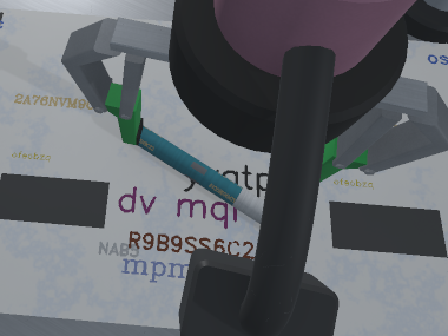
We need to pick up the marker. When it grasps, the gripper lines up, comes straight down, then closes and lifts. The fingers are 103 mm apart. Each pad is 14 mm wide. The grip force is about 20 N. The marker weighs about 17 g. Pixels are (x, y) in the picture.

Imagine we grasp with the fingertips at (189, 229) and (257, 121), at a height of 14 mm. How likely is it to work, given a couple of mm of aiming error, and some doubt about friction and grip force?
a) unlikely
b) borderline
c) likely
a
